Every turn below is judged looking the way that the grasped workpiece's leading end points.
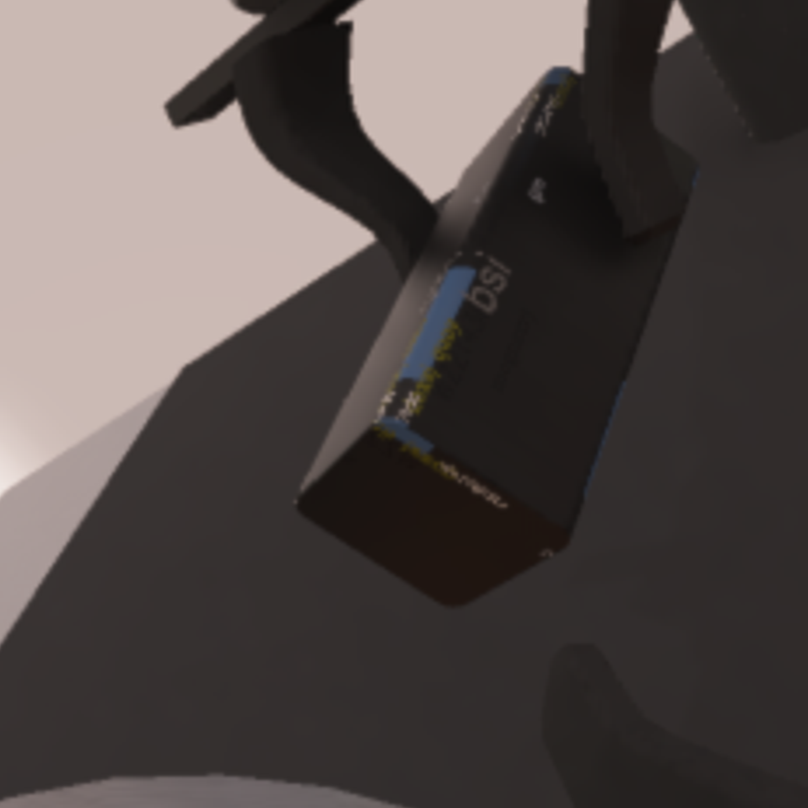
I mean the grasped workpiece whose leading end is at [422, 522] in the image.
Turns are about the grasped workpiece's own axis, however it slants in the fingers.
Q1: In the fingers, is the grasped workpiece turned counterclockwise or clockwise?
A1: Clockwise
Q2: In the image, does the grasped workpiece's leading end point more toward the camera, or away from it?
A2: Toward
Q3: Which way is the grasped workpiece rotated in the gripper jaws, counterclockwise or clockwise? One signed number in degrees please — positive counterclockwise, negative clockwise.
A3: -19
